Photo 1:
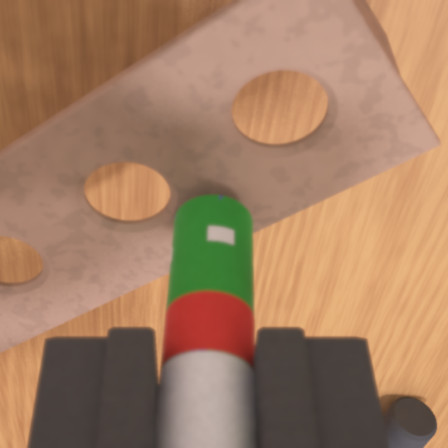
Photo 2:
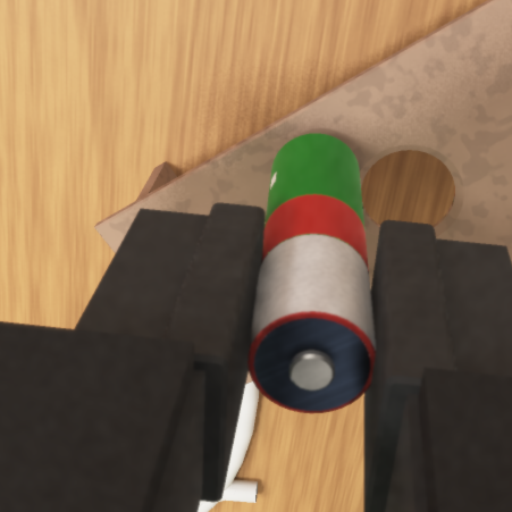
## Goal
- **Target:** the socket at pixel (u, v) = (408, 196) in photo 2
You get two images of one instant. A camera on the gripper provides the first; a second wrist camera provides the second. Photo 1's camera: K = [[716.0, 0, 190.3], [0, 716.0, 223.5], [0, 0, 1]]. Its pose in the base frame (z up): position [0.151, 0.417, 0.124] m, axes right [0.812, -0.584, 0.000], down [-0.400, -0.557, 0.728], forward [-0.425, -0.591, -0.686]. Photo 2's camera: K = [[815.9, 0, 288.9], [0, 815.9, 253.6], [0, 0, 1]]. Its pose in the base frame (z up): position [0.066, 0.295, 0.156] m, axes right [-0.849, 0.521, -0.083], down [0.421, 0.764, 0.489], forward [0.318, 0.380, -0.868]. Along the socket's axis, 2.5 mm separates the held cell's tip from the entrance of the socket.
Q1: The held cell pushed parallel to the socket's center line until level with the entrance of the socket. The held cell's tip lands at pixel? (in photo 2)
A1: [316, 167]

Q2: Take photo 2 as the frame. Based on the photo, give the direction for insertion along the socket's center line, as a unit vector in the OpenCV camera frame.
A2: [0.08, -0.49, 0.87]

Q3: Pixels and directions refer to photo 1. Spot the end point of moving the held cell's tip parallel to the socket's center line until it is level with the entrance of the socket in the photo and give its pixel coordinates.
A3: [213, 212]

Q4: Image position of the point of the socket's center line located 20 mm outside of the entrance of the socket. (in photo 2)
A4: [414, 255]

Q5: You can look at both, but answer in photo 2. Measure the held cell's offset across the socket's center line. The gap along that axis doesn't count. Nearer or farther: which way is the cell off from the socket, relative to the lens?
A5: Nearer

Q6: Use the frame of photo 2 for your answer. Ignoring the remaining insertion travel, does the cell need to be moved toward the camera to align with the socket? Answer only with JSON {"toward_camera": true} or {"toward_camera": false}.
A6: {"toward_camera": false}

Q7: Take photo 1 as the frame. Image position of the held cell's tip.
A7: [213, 221]

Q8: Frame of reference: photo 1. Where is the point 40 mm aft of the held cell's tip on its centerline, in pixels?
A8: [205, 420]

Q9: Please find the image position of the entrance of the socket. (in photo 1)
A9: [126, 198]

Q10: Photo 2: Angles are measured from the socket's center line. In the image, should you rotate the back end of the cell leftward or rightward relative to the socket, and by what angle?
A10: Leftward, 3°

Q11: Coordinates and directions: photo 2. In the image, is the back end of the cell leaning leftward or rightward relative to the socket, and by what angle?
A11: Rightward, 3°

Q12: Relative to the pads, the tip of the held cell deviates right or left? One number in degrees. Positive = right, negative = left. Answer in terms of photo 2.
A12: -3

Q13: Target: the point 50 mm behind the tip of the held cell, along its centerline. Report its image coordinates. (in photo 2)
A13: [312, 366]

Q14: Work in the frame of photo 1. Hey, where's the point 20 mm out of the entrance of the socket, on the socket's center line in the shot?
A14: [119, 285]

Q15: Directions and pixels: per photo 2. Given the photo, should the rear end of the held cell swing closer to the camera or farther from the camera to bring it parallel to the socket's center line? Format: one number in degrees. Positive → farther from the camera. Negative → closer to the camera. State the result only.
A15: -1

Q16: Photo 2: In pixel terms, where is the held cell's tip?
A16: [315, 173]

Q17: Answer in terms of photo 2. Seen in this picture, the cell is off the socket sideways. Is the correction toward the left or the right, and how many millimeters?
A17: Toward the right, 15 mm
